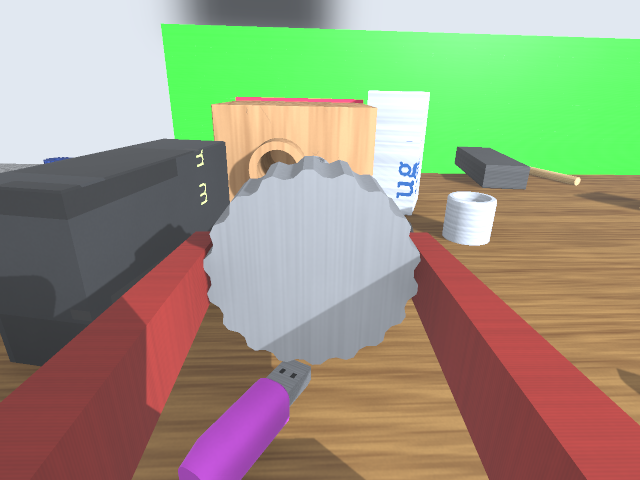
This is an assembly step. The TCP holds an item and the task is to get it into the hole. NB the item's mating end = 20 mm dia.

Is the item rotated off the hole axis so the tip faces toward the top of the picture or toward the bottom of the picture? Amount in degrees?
0 deg

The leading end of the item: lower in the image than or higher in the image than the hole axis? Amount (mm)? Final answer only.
lower, 1 mm

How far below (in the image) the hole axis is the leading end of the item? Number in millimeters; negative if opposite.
+1
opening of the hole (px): (277, 170)
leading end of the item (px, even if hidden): (313, 175)
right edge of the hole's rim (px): (298, 170)
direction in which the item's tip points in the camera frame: [-0.02, -0.37, 0.93]

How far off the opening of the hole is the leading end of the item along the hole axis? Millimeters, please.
Can't tell exactly from nearly end-on: roughly 0 to 18 mm. A look from the side would settle it.
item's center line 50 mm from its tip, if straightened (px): (313, 205)
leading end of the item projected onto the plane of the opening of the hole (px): (313, 172)
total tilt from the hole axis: 0 deg
